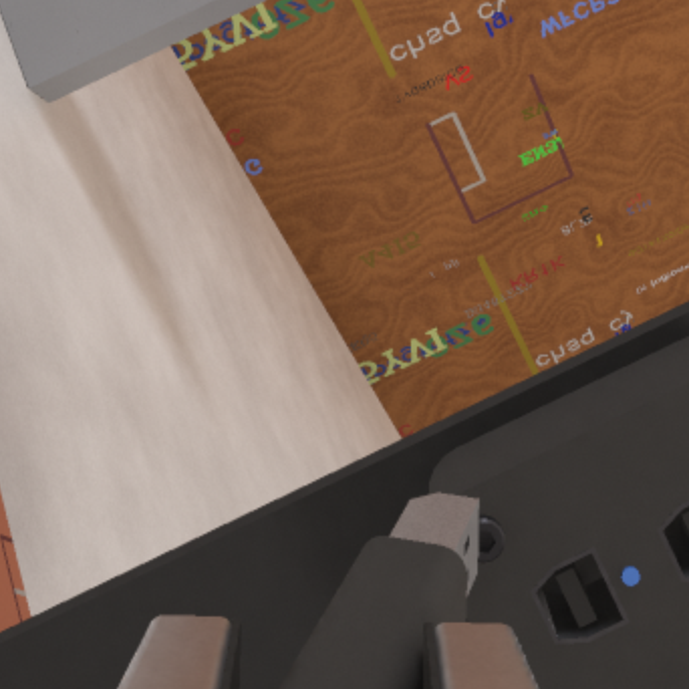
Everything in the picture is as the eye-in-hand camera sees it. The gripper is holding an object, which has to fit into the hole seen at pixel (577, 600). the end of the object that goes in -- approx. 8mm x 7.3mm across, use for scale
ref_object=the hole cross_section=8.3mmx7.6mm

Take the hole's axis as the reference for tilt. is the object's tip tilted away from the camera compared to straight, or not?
no

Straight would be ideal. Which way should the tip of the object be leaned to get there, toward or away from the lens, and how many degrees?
Away from the lens, 2°

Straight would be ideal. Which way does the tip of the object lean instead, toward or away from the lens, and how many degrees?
Toward the lens, 2°

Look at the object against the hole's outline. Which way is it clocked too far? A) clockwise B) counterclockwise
A

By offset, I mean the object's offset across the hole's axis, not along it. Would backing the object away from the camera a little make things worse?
No

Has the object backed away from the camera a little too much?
No

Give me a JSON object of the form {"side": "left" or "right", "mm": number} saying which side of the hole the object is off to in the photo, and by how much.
{"side": "left", "mm": 12}

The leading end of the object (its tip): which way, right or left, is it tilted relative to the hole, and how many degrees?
Right, 19°

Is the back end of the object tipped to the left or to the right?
left

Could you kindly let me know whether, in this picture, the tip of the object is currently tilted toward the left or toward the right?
The tip is tilted toward the right.
